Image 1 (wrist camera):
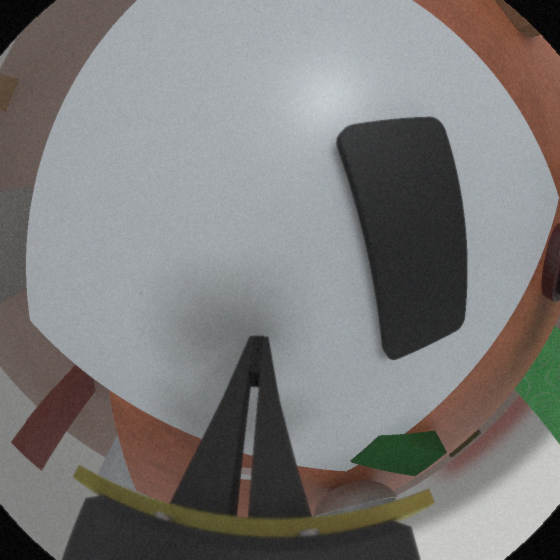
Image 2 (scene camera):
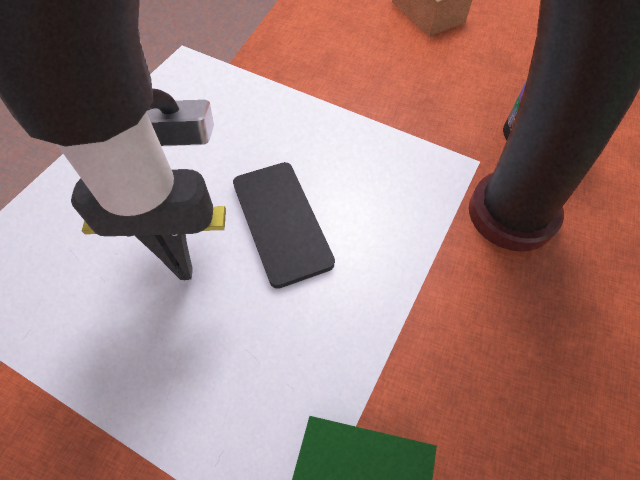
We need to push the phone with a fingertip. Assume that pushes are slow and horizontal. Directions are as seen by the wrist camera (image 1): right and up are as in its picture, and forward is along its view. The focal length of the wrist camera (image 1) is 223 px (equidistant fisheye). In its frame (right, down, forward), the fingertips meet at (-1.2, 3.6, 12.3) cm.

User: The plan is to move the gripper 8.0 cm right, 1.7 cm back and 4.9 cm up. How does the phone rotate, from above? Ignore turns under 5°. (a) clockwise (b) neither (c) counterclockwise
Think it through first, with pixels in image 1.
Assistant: The push goes from (259, 342) to (406, 255).
In image 1, it goes mostly right.
The center of mass is at (422, 245).
The push's line passes through the center of mass.
Pushing right, through the center of mass, slides it with almost no turn.
Answer: b

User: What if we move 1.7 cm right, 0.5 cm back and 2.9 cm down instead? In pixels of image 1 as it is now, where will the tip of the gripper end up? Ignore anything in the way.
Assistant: (289, 392)

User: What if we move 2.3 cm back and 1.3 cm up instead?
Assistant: (254, 328)

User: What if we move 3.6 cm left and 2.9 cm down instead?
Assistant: (204, 384)

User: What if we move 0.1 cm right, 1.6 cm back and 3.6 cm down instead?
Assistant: (260, 411)

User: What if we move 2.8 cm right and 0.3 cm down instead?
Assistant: (308, 348)
